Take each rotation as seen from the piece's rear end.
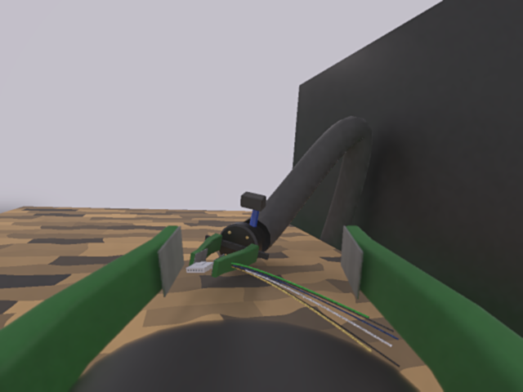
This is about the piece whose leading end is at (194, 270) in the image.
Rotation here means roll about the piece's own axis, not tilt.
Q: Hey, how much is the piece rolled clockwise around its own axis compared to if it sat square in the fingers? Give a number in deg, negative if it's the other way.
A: 18
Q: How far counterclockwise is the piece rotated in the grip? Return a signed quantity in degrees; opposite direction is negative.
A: -18
